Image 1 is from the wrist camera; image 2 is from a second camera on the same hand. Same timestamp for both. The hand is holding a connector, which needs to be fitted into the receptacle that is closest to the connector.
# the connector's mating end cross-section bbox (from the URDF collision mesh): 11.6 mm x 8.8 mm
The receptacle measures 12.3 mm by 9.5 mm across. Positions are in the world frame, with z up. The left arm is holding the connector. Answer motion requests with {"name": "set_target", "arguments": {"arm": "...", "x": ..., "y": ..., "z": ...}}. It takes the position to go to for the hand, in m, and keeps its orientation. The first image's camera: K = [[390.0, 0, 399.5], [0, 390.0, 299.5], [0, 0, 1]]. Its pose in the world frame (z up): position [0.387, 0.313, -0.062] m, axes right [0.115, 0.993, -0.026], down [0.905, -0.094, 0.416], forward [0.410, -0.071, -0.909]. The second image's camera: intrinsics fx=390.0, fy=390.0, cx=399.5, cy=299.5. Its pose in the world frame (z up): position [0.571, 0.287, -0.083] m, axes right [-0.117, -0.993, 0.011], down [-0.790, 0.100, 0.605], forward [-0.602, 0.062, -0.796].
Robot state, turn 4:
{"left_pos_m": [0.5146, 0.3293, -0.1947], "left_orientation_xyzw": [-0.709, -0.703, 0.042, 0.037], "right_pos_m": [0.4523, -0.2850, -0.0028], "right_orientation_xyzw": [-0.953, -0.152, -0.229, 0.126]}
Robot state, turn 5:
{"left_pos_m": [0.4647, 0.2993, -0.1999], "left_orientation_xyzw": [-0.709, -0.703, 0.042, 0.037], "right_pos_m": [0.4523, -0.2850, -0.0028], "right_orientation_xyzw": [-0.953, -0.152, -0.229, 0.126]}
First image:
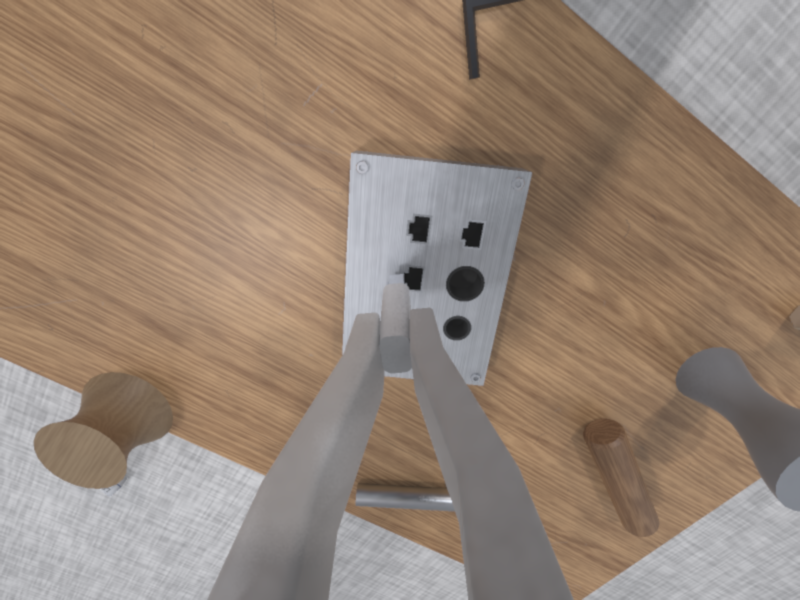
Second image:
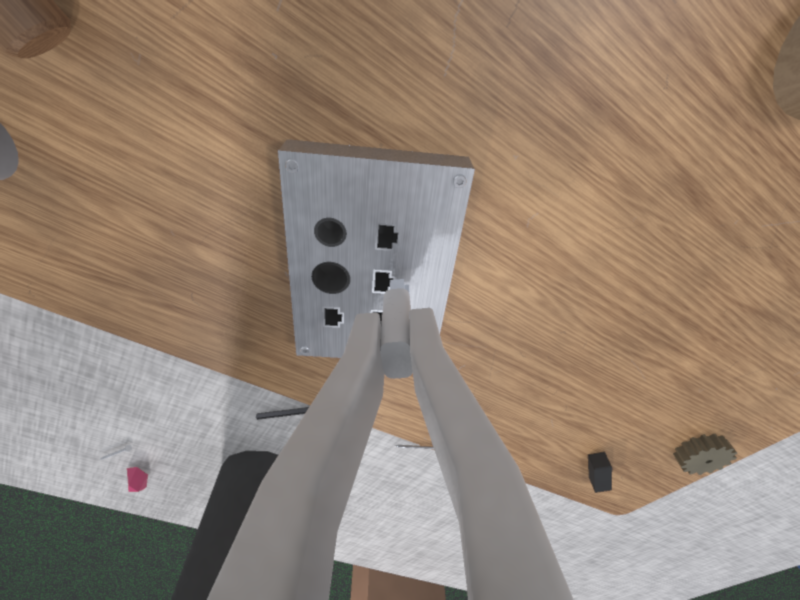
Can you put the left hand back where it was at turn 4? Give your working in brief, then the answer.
Now at [0.4647, 0.2993, -0.1999]
Move by [0.0499, 0.0300, 0.0052]
x: 0.4647 + 0.0499 = 0.5146
y: 0.2993 + 0.0300 = 0.3293
z: -0.1999 + 0.0052 = -0.1947
Final answer: {"name": "set_target", "arguments": {"arm": "left", "x": 0.5146, "y": 0.3293, "z": -0.1947}}
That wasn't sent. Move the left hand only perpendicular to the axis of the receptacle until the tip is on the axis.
{"name": "set_target", "arguments": {"arm": "left", "x": 0.4654, "y": 0.3077, "z": -0.1999}}
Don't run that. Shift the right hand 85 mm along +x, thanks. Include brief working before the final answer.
Now at [0.4523, -0.2850, -0.0028]
Move by [0.0850, 0.0000, 0.0000]
x: 0.4523 + 0.0850 = 0.5373
y: -0.2850 + 0.0000 = -0.2850
z: -0.0028 + 0.0000 = -0.0028
Final answer: {"name": "set_target", "arguments": {"arm": "right", "x": 0.5373, "y": -0.2850, "z": -0.0028}}
